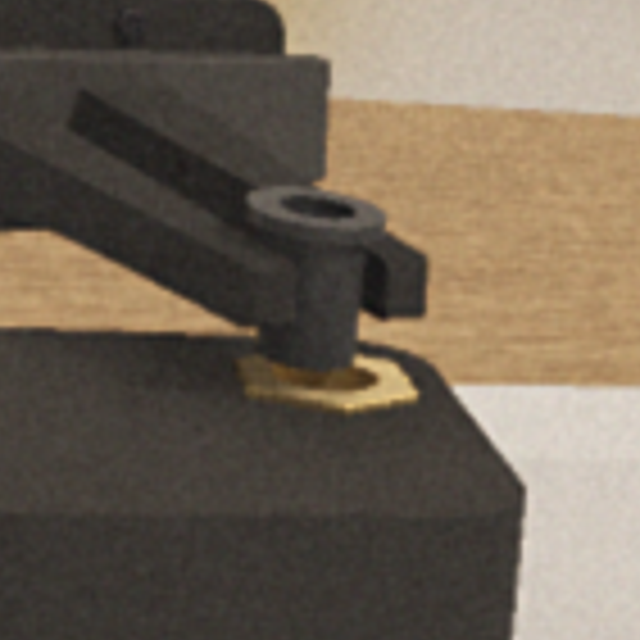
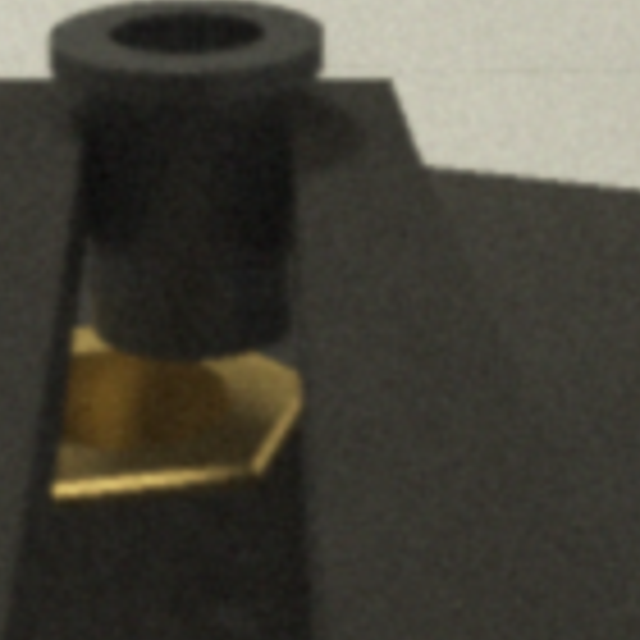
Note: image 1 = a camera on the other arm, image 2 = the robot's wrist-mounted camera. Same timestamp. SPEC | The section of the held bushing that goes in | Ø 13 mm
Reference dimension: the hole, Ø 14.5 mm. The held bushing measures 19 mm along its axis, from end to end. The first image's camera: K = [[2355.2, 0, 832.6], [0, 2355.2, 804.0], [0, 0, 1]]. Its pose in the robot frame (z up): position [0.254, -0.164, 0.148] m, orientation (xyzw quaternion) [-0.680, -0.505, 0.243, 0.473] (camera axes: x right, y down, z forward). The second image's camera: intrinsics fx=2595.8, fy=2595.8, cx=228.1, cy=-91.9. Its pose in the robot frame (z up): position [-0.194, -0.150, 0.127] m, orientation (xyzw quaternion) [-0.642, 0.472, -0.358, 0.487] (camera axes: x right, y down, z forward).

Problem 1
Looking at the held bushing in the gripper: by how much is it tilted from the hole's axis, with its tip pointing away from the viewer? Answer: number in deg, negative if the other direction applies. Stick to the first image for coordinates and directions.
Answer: +2
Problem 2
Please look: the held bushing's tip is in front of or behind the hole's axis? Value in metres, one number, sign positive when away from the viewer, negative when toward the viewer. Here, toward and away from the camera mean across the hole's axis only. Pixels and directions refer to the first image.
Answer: -0.0045
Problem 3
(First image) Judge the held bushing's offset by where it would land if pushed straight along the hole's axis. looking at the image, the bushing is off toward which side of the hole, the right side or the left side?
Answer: the left side
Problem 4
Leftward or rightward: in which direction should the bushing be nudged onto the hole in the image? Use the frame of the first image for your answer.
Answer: Rightward
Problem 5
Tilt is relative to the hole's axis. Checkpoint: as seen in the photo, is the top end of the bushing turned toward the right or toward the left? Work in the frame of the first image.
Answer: right
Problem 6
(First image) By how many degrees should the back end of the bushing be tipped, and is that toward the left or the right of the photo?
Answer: 2°, toward the left.
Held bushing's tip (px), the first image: (305, 353)
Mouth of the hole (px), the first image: (325, 375)
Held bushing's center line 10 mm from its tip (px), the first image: (311, 279)
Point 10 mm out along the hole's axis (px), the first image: (329, 301)
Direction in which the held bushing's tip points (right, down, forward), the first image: [-0.18, 0.87, 0.46]
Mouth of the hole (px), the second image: (120, 397)
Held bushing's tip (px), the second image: (191, 323)
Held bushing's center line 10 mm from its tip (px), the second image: (189, 175)
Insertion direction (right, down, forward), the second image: [0.00, 0.96, 0.27]
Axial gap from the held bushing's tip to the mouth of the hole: 0.0040 m
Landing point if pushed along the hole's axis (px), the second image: (192, 379)
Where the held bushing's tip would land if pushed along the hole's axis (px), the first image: (303, 383)
